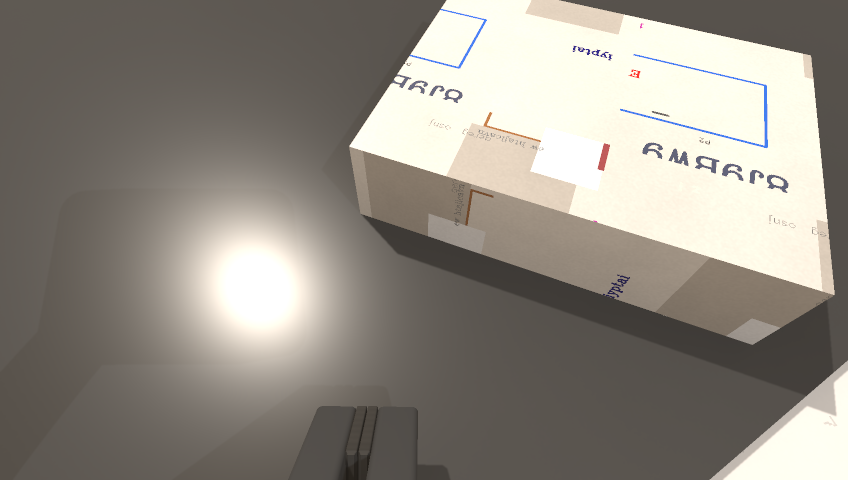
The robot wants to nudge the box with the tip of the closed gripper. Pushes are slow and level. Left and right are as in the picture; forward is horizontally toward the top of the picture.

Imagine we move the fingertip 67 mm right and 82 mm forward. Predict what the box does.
It slides, and turns counterclockwise by about 25° (seen from above).

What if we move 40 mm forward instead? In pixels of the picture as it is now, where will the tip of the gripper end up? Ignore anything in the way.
(378, 266)
